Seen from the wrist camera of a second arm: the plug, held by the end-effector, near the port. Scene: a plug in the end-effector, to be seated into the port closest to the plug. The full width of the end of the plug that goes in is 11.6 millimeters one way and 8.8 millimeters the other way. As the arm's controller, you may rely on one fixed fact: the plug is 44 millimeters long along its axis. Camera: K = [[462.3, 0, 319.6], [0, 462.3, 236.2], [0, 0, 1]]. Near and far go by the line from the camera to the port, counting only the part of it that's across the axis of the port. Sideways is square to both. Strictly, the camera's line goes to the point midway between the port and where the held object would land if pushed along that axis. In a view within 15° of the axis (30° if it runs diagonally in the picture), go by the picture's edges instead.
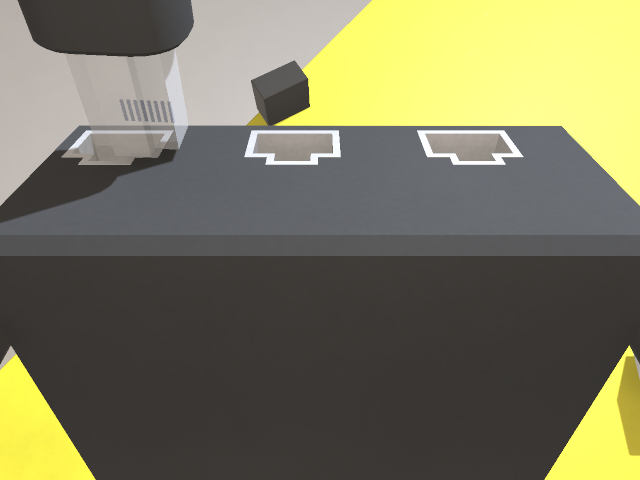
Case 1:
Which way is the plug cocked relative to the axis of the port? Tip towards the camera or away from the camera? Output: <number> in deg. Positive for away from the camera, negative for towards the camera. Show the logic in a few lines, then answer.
If it were straight, the plug would be seen about 66° from end-on
It's seen about 59° from end-on
Its tail end leans 66 - 59 = 7° towards the camera, so its tip points away from the camera
So: +7
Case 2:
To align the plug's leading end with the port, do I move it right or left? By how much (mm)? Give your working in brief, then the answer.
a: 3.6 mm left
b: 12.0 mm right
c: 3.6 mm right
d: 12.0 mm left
Tip at (144, 136), port at (120, 143)
Gap along the axis ≈ 2.1 mm
Pushed straight in, it lands at (147, 148)
Its miss has a component of 25.3 px right
Scale that way ≈ 6.96 px/mm
Offset = 25.3 / 6.96 = 3.6 mm
So: a
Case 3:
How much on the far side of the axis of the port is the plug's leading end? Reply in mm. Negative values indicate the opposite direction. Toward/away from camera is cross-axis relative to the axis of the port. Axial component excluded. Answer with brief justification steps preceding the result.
Tip at (144, 136), port at (120, 143)
Gap along the axis ≈ 2.1 mm
Pushed straight in, it lands at (147, 148)
Its miss has a component of 10.3 px towards the camera
Scale that way ≈ 2.84 px/mm
Offset = 10.3 / 2.84 = 3.6 mm
So: -3.6
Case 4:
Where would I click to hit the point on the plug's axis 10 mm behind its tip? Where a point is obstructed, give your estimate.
(128, 71)
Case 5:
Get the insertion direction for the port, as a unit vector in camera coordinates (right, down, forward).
[0.00, 0.79, 0.61]
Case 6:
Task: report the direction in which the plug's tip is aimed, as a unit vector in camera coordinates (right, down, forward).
[-0.04, 0.71, 0.70]
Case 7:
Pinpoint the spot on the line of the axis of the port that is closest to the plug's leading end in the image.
(116, 130)
